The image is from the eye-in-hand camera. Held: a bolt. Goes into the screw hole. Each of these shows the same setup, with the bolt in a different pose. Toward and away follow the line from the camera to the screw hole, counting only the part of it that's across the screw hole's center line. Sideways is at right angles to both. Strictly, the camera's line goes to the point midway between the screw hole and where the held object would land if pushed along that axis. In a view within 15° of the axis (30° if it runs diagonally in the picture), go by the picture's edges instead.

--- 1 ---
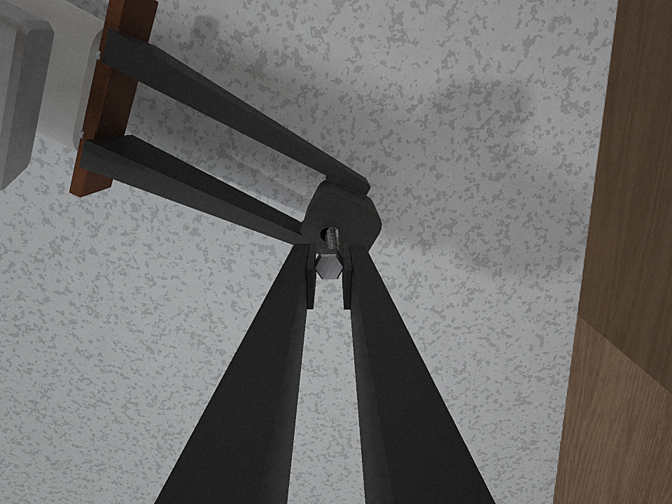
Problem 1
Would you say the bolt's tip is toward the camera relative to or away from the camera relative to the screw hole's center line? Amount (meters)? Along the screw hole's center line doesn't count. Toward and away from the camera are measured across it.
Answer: Toward, 0.0010 m
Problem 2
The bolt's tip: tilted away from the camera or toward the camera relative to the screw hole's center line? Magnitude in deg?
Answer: Away, 2°

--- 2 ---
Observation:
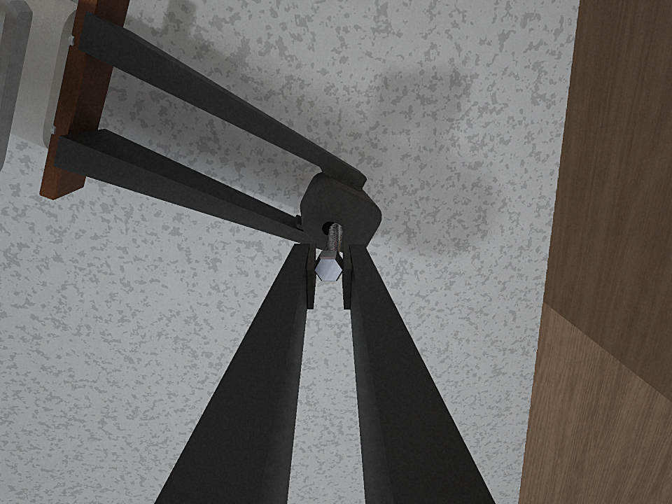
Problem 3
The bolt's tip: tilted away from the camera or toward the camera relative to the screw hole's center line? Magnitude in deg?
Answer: Away, 4°

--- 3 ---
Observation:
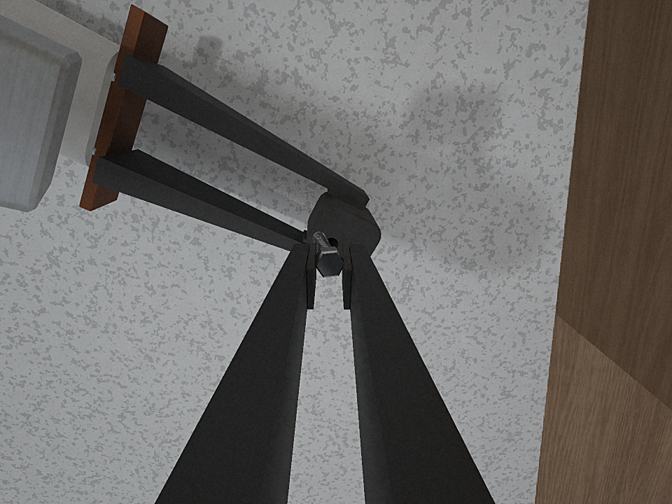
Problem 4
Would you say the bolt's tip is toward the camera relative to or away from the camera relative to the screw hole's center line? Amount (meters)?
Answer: Toward, 0.0070 m
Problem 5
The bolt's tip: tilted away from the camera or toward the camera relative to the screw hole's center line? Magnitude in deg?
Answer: Away, 6°

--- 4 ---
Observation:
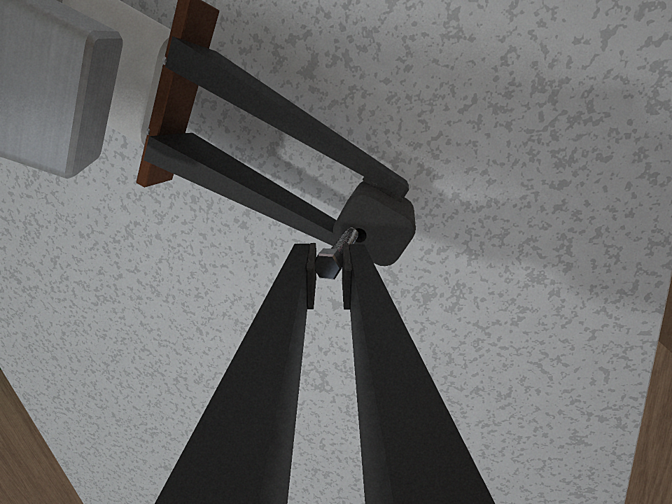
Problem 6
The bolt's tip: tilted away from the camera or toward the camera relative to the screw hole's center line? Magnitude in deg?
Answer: 0°

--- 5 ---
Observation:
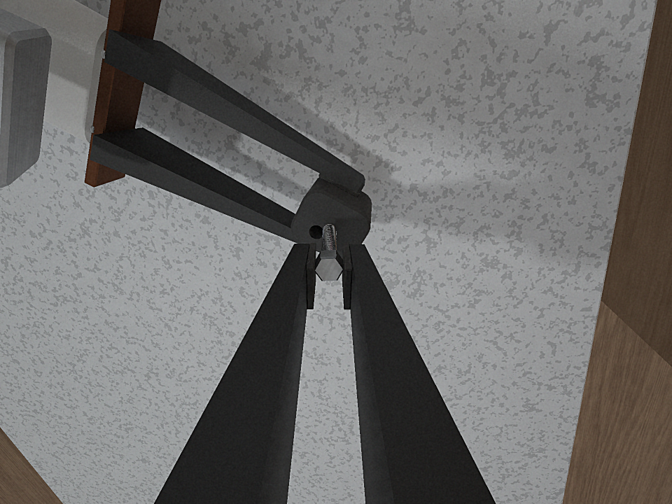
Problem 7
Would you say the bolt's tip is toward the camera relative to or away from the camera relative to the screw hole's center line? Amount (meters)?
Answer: Toward, 0.0041 m
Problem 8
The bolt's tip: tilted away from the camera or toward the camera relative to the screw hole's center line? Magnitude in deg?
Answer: Away, 4°

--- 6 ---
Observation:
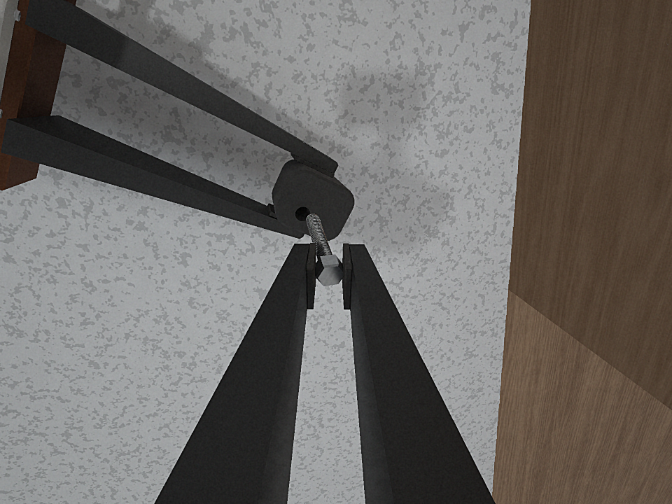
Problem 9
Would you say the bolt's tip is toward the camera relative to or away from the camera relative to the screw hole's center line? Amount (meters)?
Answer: Away, 0.0018 m
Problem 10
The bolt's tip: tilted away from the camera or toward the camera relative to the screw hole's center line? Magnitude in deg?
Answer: Toward, 11°
